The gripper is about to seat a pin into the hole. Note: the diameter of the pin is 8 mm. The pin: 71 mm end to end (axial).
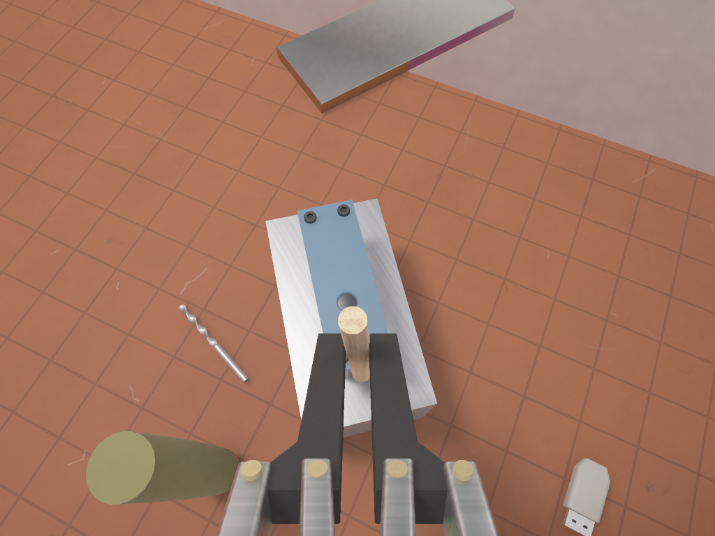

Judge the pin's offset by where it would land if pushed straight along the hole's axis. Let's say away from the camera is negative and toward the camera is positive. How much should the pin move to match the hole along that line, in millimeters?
-31.7 mm

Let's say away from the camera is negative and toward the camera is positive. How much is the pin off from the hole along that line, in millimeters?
+31.7 mm

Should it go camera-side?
No.

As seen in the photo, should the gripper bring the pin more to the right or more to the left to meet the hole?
It should bring it more to the left.

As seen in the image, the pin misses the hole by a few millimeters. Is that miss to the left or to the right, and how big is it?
To the right, 5.3 mm

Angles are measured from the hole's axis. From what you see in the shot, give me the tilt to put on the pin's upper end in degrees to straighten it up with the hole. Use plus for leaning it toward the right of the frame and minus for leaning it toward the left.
2°
